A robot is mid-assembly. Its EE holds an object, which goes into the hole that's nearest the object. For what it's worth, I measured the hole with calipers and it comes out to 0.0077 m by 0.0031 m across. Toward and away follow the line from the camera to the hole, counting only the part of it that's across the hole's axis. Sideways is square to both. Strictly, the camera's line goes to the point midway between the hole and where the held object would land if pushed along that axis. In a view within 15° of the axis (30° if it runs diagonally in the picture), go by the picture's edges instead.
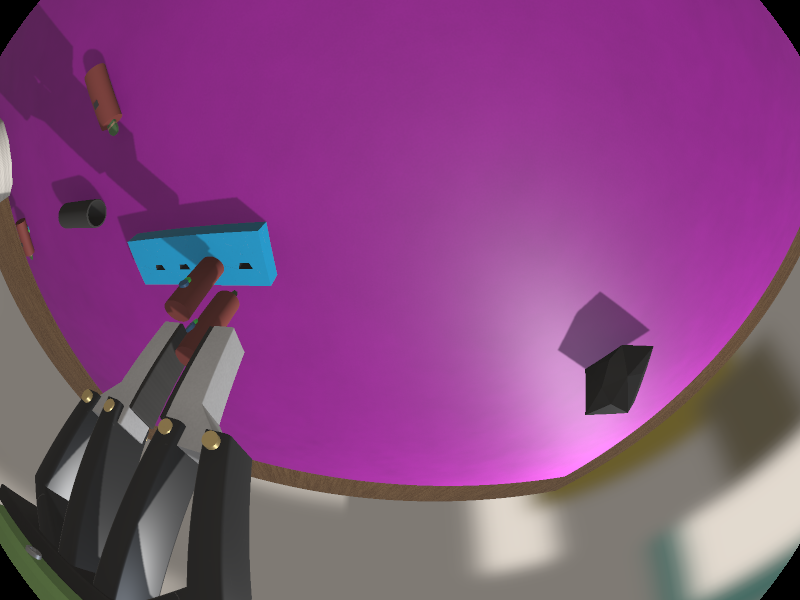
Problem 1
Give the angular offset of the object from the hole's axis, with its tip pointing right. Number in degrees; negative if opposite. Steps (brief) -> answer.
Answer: Tip at (233, 292)
30 mm back along its center line: (200, 340)
If it were straight, that would be at (202, 342)
The difference has a component of 3.3 px left
At about 2.65 px/mm, that's 3.3 / 2.65 = 1.2 mm
Its back end leans asin(1.2 / 30) = 2° that way, so its tip points right
Answer: +2

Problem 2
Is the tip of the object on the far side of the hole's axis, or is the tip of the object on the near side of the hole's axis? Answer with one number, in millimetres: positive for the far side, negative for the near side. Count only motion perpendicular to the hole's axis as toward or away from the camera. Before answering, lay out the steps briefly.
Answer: Tip at (233, 292), hole at (245, 266)
Gap along the axis ≈ 11.6 mm
Pushed straight in, it lands at (244, 277)
Its miss has a component of 9.3 px to the far side
Scale that way ≈ 1.59 px/mm
Offset = 9.3 / 1.59 = 5.8 mm
Answer: +5.8

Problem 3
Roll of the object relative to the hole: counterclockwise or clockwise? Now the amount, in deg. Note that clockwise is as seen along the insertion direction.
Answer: counterclockwise, 29°

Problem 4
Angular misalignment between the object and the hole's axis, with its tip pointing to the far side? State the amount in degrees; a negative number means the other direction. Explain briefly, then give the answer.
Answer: If it were straight, the object would be seen about 48° from end-on
It's seen about 47° from end-on
Its back end leans 48 - 47 = 1° to the near side, so its tip points to the far side
Answer: +1
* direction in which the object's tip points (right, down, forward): [0.02, -0.60, 0.80]
